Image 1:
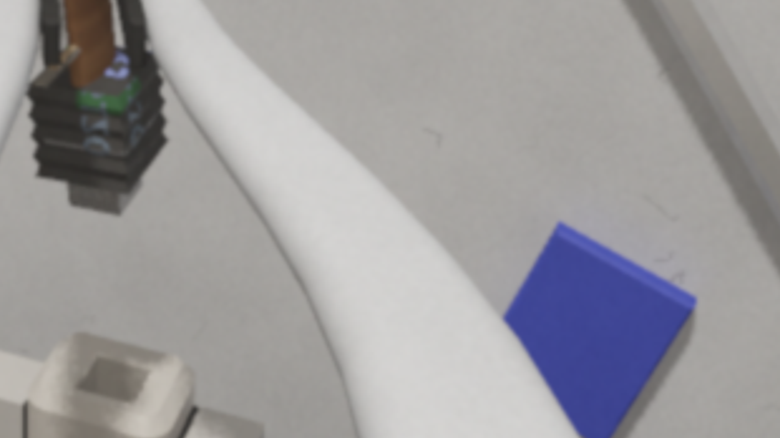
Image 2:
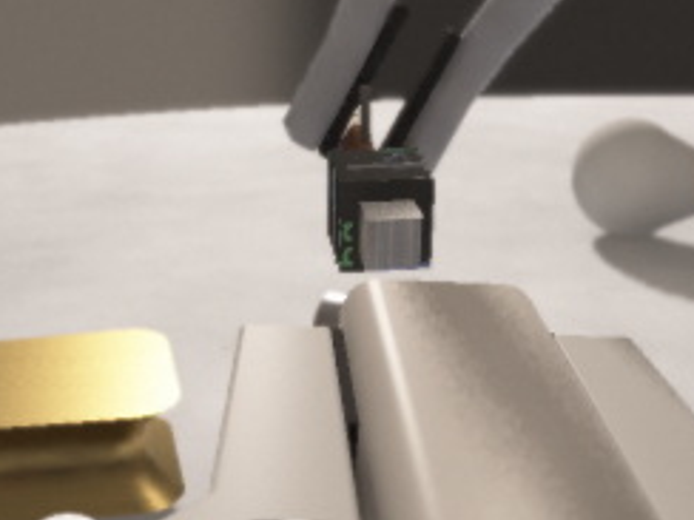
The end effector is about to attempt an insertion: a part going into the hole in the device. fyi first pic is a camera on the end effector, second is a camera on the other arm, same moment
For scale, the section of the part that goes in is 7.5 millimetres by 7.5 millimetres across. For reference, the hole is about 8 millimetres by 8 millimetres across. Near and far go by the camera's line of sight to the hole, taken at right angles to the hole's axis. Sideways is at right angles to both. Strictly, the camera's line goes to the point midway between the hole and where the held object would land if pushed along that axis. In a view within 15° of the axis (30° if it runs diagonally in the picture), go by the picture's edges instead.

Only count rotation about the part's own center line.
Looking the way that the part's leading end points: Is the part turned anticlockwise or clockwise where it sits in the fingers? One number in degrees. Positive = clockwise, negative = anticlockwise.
27.8
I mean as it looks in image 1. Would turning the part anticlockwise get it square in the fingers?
Yes
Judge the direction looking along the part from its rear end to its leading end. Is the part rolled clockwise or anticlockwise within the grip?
Clockwise
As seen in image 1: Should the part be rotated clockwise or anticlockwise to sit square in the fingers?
Anticlockwise
